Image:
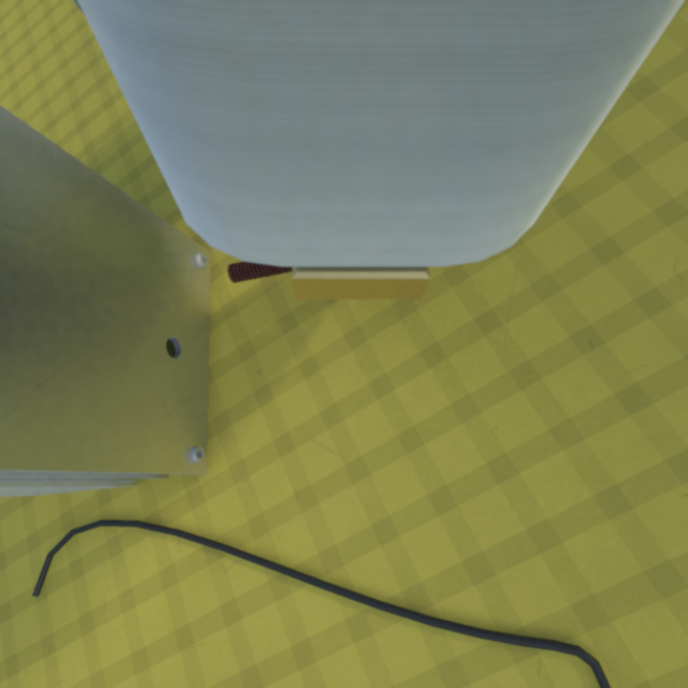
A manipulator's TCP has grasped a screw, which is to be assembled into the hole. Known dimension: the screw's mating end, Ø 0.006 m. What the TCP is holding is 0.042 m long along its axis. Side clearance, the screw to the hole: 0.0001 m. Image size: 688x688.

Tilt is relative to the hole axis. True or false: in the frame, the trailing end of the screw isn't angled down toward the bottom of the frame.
False
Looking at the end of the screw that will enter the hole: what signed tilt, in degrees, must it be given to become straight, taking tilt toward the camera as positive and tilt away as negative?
-3°
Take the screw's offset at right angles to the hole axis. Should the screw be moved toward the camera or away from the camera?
toward the camera
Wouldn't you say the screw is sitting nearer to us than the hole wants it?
No
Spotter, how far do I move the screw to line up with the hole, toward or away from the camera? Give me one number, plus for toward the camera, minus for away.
+12.6 mm
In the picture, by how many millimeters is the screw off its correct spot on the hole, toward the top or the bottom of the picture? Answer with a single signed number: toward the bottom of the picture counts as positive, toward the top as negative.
-17.2 mm
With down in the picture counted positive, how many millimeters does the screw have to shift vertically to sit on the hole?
17.2 mm
